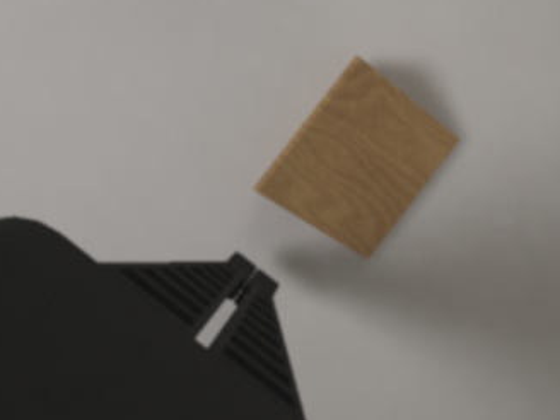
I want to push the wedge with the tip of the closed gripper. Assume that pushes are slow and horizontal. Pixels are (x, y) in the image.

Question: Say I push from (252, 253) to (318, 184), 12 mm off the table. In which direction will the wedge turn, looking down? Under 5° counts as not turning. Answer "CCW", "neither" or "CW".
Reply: neither
